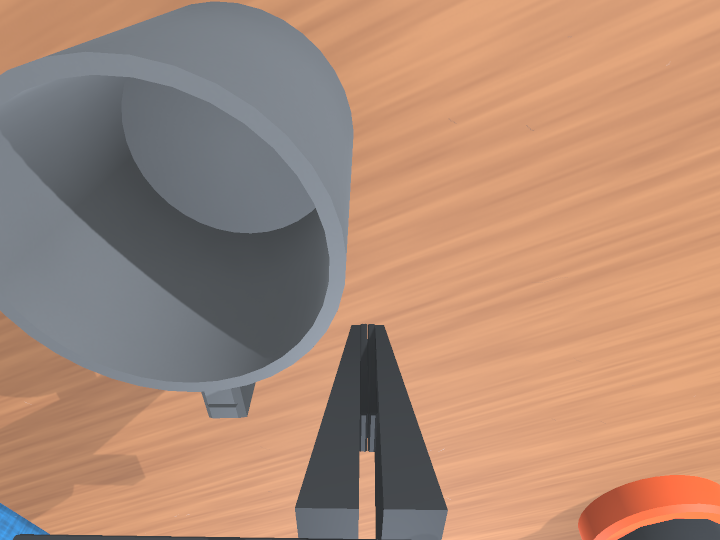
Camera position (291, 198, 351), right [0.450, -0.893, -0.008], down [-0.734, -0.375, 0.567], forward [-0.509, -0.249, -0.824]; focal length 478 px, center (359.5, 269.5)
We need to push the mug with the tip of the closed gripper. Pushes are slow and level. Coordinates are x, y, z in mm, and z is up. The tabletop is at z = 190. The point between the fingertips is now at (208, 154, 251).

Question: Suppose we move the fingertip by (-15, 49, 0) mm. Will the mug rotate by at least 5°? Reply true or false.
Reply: true

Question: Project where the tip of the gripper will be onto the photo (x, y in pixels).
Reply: (185, 318)

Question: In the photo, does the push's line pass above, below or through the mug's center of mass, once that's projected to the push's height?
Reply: Below it
